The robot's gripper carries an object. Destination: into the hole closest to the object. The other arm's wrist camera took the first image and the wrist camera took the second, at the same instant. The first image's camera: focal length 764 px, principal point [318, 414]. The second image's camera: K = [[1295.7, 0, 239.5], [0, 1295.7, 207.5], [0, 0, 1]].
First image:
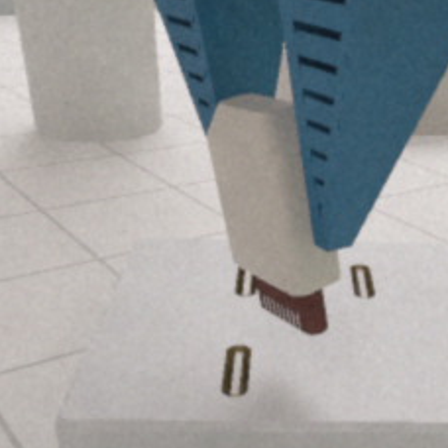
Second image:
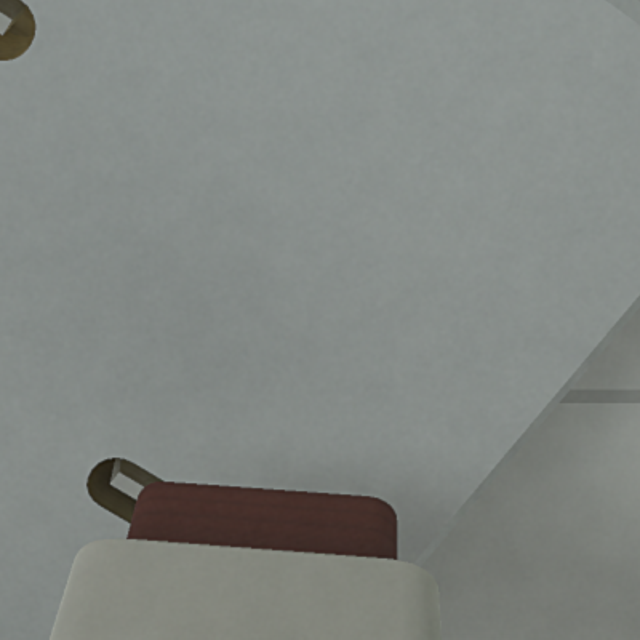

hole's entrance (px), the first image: [236, 369]
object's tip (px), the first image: [293, 316]
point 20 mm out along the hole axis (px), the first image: [233, 281]
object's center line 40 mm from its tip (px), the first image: [257, 110]
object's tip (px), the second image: [266, 511]
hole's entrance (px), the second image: [190, 528]
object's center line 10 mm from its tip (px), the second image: [254, 601]
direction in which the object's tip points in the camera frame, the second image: [0.10, -0.45, 0.89]
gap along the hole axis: 12.6 mm
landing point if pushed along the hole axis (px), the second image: [265, 434]
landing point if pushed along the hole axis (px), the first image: [292, 370]
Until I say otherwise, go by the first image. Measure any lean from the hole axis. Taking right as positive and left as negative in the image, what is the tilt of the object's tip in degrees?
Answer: 10°
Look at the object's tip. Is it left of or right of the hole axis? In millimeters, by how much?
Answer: right, 11.8 mm
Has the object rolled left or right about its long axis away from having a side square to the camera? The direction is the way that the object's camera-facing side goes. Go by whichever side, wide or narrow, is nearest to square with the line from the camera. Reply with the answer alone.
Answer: right
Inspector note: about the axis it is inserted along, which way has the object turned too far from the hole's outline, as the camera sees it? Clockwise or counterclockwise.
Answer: counterclockwise
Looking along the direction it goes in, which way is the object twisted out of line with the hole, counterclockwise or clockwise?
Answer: It's twisted 33° counterclockwise out of line.
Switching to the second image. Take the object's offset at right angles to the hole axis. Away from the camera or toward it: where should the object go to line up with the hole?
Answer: Away from it
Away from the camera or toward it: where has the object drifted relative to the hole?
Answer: Toward it
